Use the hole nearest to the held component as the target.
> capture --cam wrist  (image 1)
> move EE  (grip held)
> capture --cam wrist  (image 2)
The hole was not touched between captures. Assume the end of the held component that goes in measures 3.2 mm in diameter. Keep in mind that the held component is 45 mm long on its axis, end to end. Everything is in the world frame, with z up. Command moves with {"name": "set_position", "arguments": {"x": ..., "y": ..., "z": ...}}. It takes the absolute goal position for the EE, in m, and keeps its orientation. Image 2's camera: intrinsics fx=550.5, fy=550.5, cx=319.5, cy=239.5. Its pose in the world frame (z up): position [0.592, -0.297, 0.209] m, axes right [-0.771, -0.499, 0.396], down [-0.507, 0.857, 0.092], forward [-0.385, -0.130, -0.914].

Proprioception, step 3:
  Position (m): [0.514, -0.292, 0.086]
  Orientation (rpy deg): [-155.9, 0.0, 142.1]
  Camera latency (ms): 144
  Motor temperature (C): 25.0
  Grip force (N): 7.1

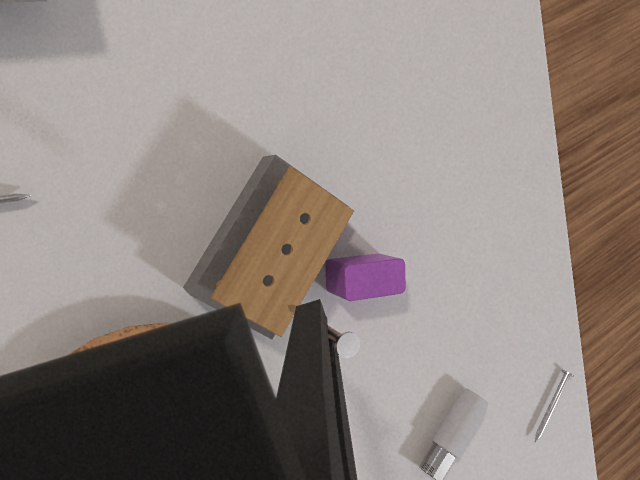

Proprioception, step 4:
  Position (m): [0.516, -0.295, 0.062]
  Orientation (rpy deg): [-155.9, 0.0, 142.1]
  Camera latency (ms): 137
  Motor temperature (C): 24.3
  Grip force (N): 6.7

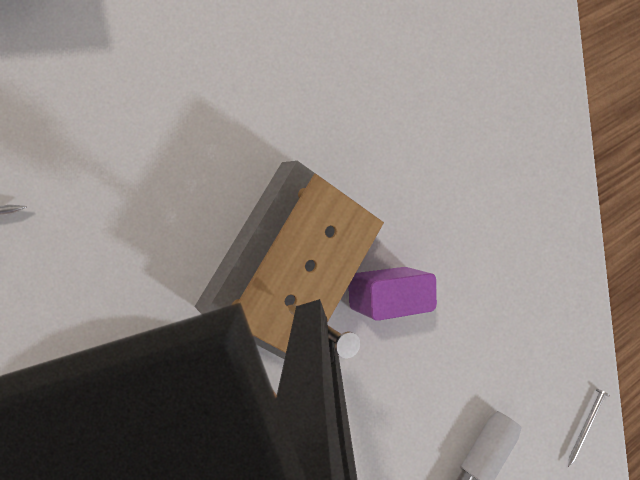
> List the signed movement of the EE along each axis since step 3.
[0.002, -0.003, -0.024]
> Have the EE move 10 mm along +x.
{"name": "set_position", "arguments": {"x": 0.526, "y": -0.295, "z": 0.062}}
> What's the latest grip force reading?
6.7 N
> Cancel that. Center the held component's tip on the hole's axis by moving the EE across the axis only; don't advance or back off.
{"name": "set_position", "arguments": {"x": 0.514, "y": -0.297, "z": 0.062}}
